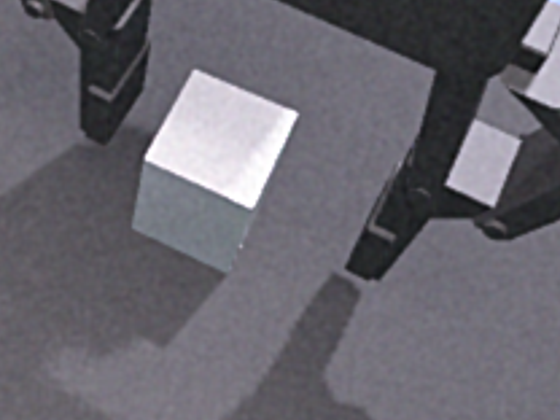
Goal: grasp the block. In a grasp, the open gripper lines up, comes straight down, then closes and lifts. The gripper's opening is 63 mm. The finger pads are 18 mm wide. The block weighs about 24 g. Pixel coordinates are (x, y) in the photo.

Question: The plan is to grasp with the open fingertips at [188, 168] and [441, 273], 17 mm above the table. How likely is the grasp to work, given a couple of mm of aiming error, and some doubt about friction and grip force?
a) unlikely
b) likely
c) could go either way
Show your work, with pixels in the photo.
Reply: Way in: a finger hits the block at [160, 155].
Answer: a
